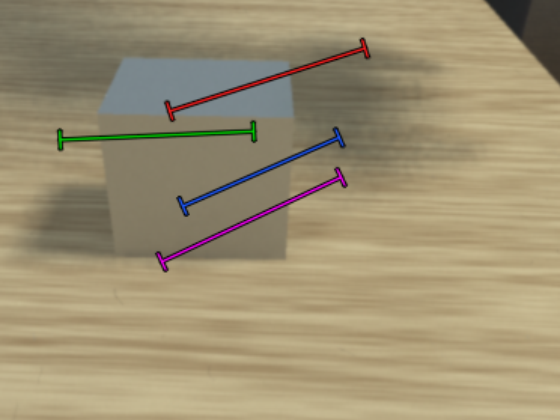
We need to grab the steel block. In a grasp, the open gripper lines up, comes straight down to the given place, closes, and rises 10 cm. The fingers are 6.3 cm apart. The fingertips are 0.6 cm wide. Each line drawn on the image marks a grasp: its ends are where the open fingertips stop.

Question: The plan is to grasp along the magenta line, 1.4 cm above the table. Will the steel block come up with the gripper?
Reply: No
